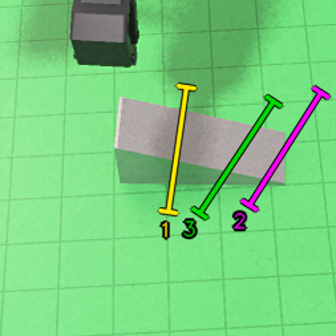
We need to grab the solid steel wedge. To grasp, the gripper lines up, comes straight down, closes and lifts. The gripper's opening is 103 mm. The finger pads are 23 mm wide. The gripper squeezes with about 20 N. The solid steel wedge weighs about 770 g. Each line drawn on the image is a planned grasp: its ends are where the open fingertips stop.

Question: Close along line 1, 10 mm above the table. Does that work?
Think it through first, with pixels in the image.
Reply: Open fingertips: [168, 211] and [186, 87]
Way in: clear.
The fingers overlap it by 22 mm from their tips.
Width at the pads: 42 mm
Once gripped, the pads press on it head-on.
Weight: about 770 g
Center of mass: [179, 146], 2 mm horizontally from the middle of where it's gripped
The pads can hold that.
Answer: Yes.
